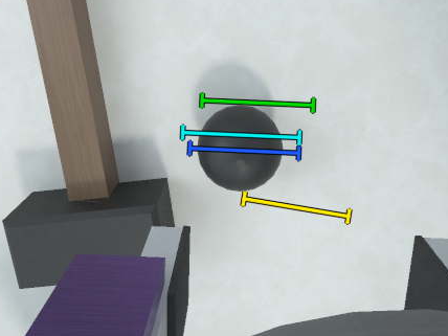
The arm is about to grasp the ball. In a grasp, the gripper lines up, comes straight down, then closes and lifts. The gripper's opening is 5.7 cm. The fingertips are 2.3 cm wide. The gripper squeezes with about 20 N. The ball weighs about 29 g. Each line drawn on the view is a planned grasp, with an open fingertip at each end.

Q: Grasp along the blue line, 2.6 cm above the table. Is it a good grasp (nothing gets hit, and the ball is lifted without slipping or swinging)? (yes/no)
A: yes
